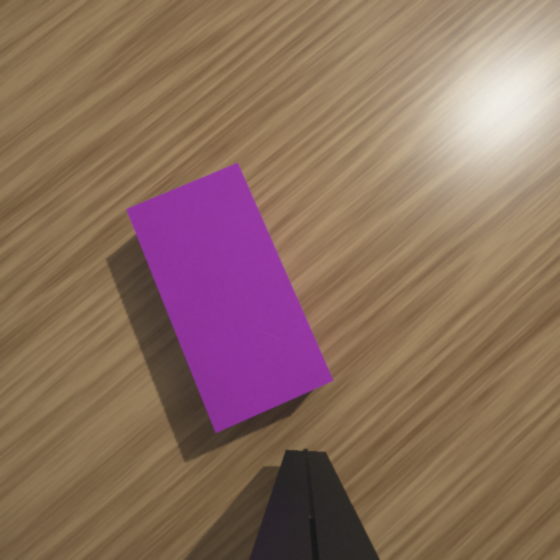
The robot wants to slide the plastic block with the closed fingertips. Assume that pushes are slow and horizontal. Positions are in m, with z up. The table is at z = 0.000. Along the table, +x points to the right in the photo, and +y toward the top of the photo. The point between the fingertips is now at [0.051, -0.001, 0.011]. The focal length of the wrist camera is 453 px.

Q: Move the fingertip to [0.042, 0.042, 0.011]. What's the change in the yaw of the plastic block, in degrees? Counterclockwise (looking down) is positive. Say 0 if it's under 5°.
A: 8
